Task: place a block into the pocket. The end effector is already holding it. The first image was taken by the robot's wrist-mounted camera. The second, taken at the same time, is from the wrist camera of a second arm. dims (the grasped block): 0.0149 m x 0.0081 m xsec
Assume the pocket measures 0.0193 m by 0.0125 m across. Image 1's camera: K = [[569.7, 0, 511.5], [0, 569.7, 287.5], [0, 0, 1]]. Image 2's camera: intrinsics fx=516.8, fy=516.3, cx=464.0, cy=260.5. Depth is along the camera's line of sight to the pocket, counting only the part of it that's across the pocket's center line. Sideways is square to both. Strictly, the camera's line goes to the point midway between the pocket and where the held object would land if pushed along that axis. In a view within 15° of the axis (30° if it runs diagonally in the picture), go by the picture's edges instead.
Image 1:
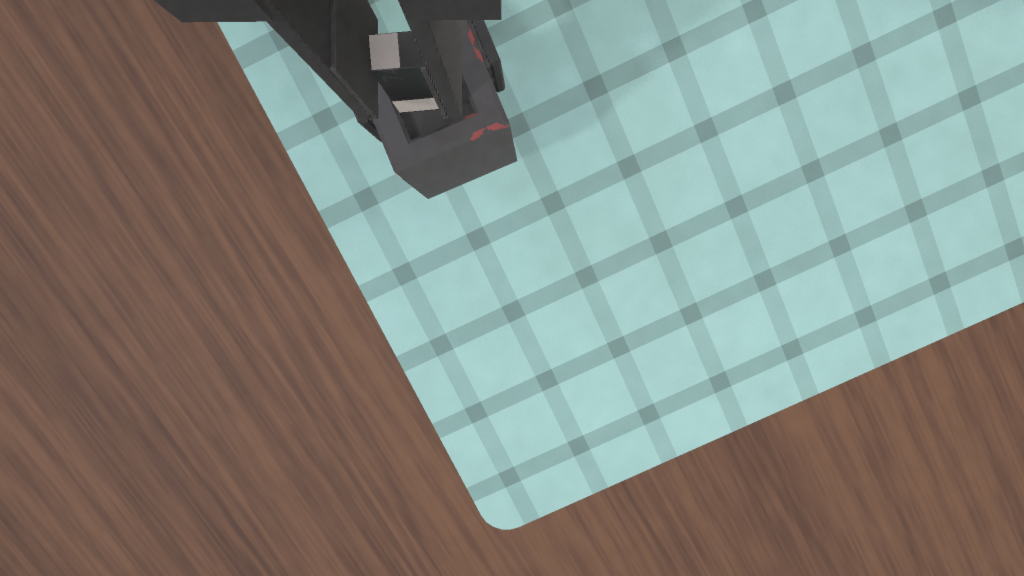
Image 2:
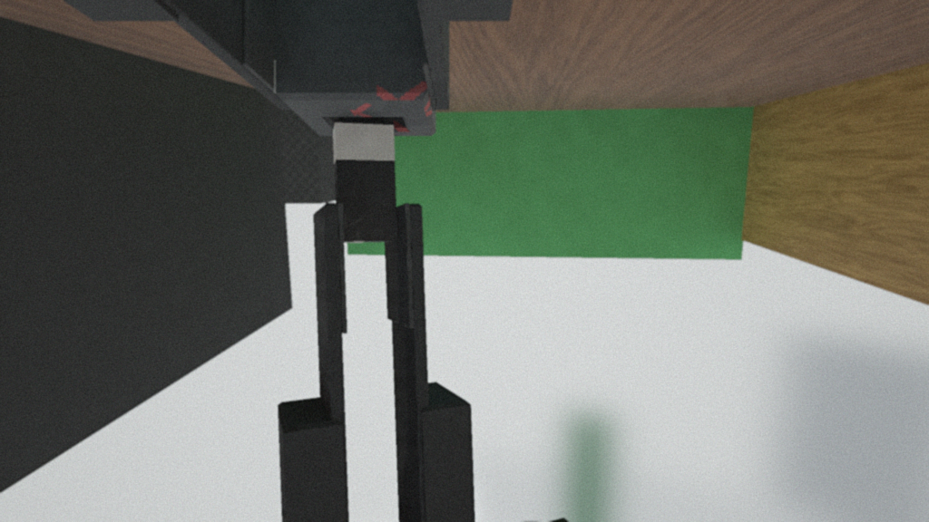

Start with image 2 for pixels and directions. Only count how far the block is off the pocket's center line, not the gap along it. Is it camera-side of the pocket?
Yes.

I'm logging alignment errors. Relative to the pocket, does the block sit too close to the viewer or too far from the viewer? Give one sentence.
It sits too close to the viewer.

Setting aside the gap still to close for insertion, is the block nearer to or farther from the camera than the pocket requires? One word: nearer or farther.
nearer

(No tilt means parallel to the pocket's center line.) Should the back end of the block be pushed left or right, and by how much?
Left, 2°

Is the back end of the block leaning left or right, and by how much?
Right, 2°

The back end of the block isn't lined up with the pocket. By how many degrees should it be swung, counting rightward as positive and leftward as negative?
-2°

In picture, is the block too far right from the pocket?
No
